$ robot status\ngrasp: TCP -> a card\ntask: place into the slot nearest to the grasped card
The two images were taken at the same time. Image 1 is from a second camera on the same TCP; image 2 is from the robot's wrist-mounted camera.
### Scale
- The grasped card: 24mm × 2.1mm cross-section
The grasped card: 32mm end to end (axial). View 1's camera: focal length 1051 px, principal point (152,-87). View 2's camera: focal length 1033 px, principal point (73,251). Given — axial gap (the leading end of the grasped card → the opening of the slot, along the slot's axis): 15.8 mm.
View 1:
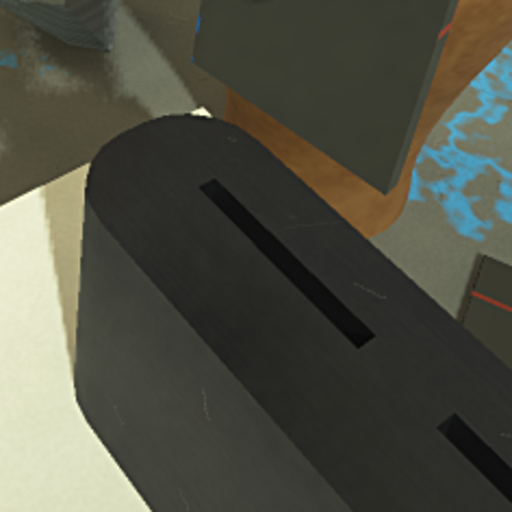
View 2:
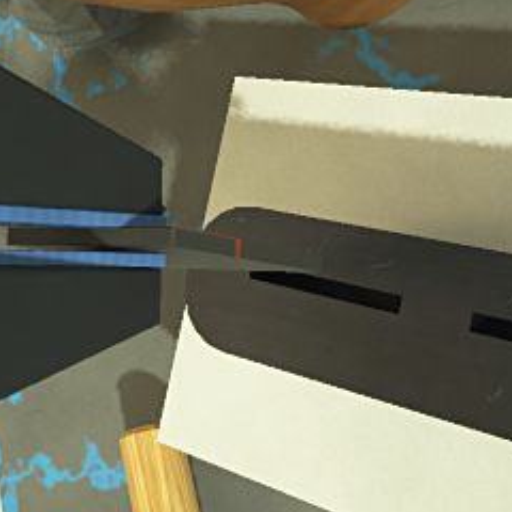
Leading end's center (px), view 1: (288,121)
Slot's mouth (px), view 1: (281,256)
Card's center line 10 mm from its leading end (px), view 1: (306,45)
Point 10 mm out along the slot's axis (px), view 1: (295,189)
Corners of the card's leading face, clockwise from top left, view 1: (190,63), (203,54), (397,185), (385,197)
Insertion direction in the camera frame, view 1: [-0.08, 0.84, 0.54]
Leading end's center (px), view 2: (240,262)
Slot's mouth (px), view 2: (321,286)
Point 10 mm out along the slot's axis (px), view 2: (283,280)
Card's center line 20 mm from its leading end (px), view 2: (149,247)
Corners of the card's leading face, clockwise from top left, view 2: (167,253), (322,255), (321,272), (166,268)
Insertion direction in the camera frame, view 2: [0.68, 0.11, 0.72]
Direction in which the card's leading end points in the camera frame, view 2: [0.66, 0.10, 0.75]
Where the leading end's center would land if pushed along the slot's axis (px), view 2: (302,273)
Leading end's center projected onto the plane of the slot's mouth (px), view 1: (266,229)
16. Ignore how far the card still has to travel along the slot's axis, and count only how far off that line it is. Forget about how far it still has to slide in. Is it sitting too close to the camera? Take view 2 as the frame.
No
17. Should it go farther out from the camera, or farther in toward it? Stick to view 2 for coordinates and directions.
Farther in toward the camera, 3.4 mm.
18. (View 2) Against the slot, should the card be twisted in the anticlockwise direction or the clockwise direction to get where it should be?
clockwise
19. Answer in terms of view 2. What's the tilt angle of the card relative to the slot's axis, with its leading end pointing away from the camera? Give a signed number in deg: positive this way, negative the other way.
2.2
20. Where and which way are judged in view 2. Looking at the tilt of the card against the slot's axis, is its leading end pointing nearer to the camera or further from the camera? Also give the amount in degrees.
2.2° further
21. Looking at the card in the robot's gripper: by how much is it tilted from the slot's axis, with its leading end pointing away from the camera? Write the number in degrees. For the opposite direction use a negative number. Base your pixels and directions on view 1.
1.5
